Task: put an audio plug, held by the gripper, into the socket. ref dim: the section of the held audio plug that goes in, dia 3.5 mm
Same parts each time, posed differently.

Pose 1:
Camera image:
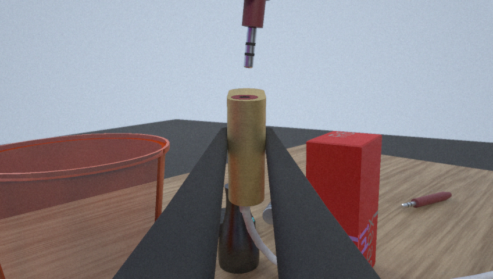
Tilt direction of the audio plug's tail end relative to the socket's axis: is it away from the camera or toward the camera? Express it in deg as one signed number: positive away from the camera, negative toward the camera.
3.5
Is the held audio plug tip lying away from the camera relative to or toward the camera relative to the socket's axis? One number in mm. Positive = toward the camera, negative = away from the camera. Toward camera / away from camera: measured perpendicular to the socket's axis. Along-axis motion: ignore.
0.8
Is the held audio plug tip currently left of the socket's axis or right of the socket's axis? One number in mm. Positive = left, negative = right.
-1.3

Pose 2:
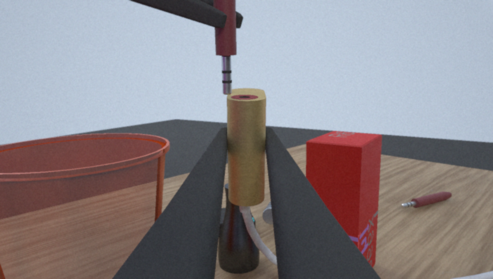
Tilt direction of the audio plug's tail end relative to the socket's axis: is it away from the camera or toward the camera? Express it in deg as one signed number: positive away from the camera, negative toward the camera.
-0.9
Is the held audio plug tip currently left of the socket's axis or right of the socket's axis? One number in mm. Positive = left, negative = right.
6.3

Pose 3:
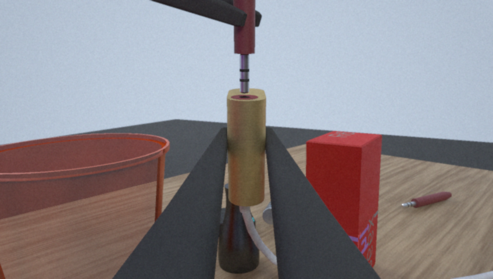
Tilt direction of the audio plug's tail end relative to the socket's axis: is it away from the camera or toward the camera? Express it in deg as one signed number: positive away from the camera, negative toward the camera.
0.0
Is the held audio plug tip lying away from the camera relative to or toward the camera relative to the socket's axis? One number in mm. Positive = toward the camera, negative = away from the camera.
0.0
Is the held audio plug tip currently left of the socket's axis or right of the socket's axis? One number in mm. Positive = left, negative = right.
0.0

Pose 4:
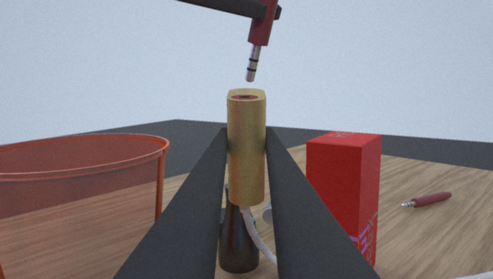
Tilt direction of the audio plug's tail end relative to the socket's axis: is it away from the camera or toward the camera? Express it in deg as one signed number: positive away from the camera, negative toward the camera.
-7.8
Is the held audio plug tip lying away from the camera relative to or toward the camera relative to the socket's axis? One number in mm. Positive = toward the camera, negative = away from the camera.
-2.8
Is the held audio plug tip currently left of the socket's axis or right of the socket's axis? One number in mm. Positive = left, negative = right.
-1.6
